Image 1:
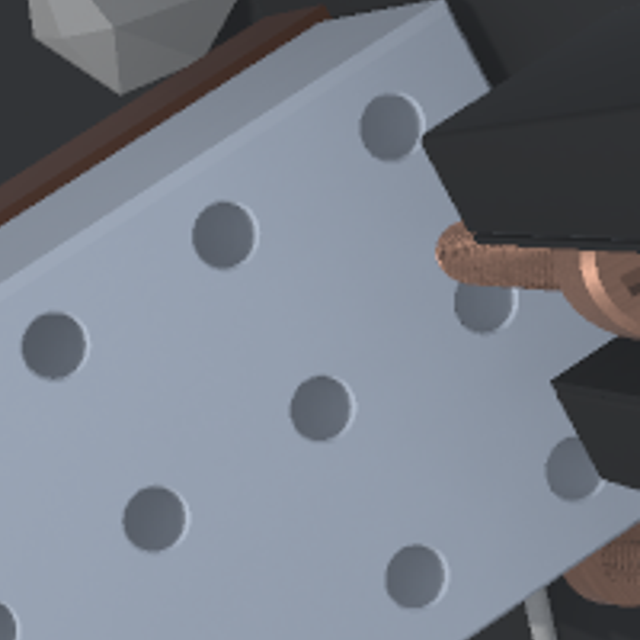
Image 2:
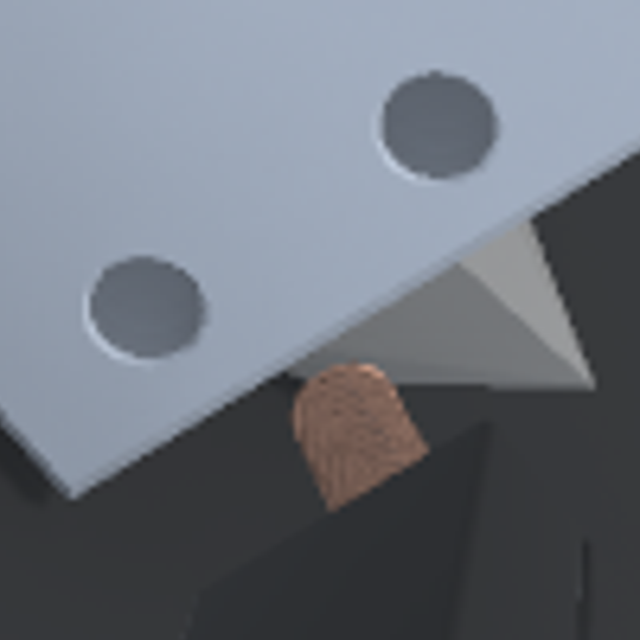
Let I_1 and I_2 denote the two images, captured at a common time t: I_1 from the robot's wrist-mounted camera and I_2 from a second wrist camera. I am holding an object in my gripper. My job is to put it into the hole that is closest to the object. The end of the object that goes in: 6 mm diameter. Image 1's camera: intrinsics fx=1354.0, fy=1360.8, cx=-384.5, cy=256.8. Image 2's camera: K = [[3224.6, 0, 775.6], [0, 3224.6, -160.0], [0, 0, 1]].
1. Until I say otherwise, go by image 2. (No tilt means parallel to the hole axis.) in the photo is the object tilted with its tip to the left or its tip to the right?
left
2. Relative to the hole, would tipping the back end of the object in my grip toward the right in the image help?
No
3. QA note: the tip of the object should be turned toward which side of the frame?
Right
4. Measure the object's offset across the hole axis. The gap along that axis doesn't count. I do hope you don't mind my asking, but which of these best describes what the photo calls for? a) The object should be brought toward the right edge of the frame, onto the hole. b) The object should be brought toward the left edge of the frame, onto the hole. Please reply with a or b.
a
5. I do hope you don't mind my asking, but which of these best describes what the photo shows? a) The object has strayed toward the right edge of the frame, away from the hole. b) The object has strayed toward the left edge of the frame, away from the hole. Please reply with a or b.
b
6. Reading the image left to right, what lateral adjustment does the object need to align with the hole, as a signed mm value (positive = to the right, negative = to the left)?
+2.8 mm
